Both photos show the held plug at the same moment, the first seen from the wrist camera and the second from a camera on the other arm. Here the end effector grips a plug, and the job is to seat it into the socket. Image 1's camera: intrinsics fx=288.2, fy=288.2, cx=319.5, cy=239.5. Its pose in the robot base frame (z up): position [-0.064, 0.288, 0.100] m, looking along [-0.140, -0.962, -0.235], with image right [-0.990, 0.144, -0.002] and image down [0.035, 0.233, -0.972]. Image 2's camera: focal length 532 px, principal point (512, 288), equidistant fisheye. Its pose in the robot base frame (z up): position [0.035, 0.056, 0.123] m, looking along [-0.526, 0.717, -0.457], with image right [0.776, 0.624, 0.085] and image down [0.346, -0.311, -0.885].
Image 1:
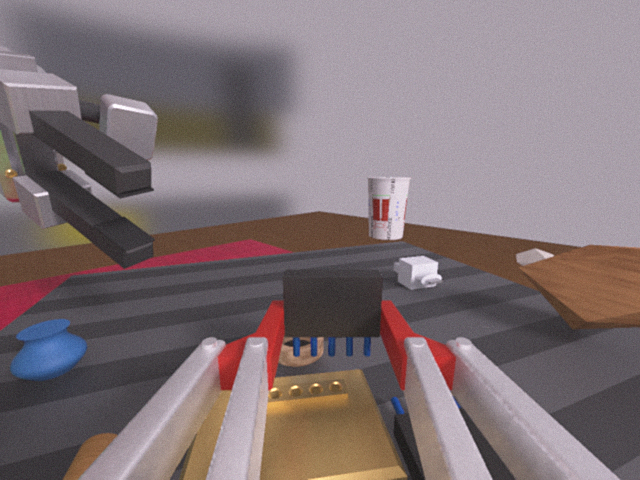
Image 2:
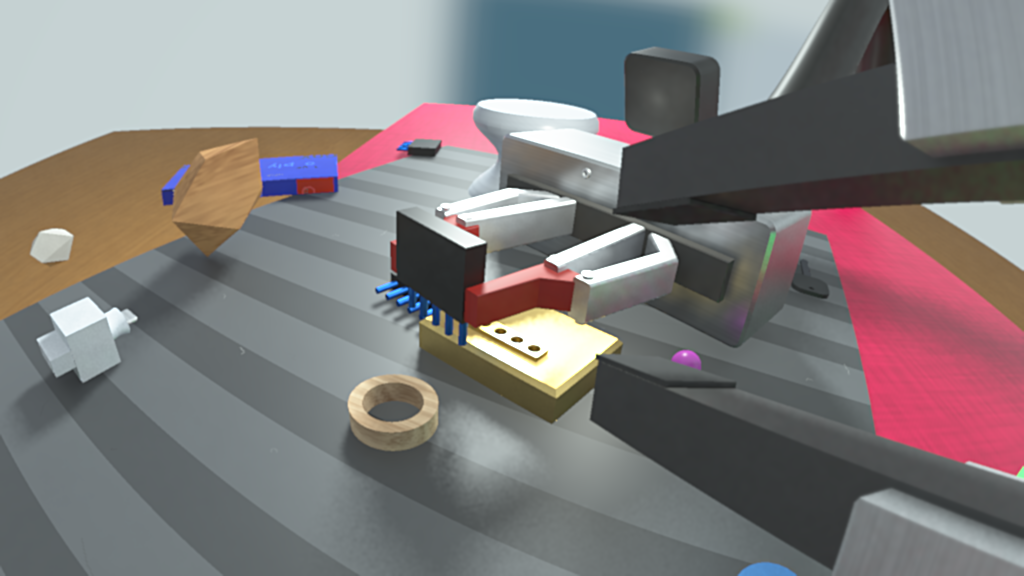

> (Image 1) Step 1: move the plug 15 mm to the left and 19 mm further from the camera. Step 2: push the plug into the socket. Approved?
No. That move goes the wrong way. Turn the plug 8 degrees anticlockwise, as seen from its rear end. Move the plug 15 mm to the left and 19 mm nearer to the camera. Then guide it straight in.
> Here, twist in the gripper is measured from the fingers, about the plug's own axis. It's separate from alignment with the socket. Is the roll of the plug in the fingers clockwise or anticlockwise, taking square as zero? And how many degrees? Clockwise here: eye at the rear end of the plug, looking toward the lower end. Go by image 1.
0 degrees
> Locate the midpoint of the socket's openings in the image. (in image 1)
(295, 391)
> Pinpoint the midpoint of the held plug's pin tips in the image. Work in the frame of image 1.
(331, 354)
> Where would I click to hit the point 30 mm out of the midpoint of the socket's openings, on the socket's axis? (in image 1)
(294, 321)
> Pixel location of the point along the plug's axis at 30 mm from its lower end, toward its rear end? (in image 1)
(332, 293)
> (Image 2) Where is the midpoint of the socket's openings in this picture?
(500, 331)
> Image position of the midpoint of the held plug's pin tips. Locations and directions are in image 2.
(435, 324)
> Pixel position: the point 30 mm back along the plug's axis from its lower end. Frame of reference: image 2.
(437, 250)
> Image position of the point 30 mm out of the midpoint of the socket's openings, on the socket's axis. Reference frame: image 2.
(506, 259)
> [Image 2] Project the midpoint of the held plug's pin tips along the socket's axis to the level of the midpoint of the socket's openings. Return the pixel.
(435, 329)
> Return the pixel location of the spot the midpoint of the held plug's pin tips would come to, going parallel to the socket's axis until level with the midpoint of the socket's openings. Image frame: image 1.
(331, 359)
